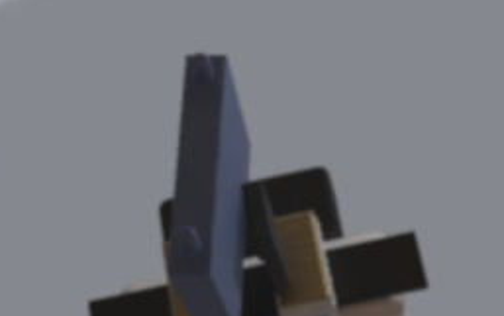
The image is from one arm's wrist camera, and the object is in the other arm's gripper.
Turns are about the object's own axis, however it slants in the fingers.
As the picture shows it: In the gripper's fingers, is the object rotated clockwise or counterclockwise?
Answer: Clockwise

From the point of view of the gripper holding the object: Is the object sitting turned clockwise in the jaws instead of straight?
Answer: No
